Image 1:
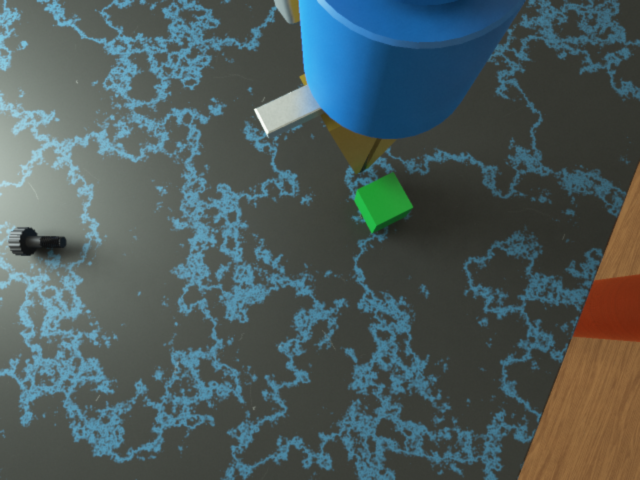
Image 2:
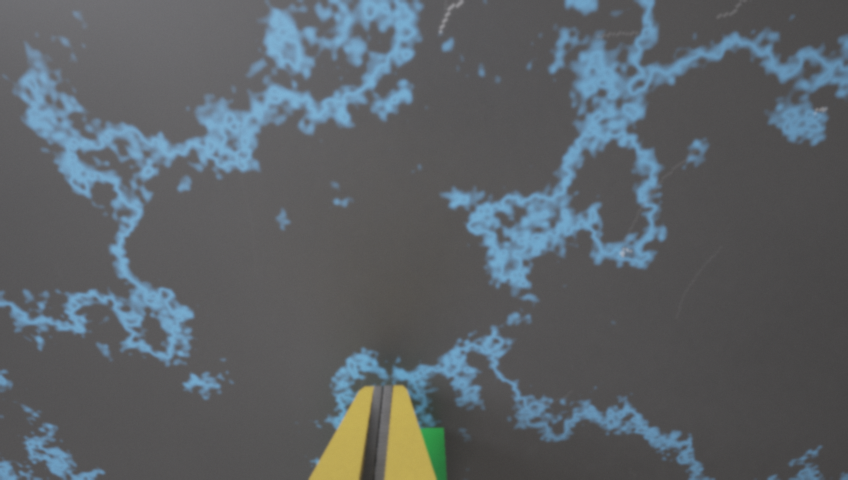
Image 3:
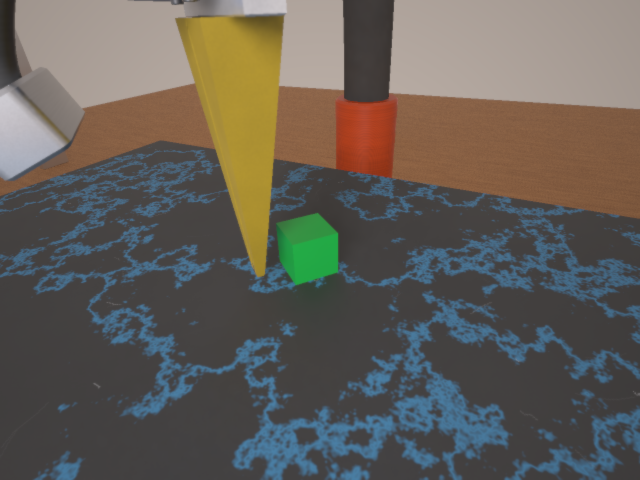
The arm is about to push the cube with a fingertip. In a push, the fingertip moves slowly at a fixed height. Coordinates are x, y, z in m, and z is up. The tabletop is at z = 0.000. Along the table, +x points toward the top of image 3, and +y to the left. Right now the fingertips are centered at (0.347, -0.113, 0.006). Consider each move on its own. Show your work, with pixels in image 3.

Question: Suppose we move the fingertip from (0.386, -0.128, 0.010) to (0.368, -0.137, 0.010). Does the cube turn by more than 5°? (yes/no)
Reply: Center of mass: (307, 247)
Path: (289, 229) to (301, 244)
The line of the push goes through the center of mass.
That leaves almost no lever to turn it.
Answer: no

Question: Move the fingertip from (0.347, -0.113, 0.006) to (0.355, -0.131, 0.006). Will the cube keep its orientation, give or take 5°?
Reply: Center of mass: (307, 247)
Path: (258, 272) to (291, 263)
The line of the push goes through the center of mass.
That leaves almost no lever to turn it.
Answer: Yes

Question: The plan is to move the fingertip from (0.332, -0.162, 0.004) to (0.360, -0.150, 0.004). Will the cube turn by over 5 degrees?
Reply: Center of mass: (307, 247)
Path: (348, 288) to (323, 259)
Looking along the push, its line passes 0.009 m right of the center of mass.
Pushing on the right turns it counterclockwise.
Answer: Yes

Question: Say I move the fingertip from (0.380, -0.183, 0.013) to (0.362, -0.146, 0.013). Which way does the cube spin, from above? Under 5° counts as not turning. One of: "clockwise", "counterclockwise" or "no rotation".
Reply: Center of mass: (307, 247)
Path: (377, 228) to (316, 244)
The line of the push goes through the center of mass.
That leaves almost no lever to turn it.
Answer: no rotation

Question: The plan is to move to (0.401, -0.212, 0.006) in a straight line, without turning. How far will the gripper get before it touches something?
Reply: Path of the gripper's tip: (258, 272) to (414, 220)
Height above the table: 0.006 m to 0.006 m
After 0.013 m, a finger hits the cube at (289, 239).
Answer: About 0.013 m

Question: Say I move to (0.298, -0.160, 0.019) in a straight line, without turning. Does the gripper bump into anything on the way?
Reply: Path of the gripper's tip: (258, 272) to (348, 313)
Height above the table: 0.006 m to 0.019 m
Nothing is in the way.
Answer: No.
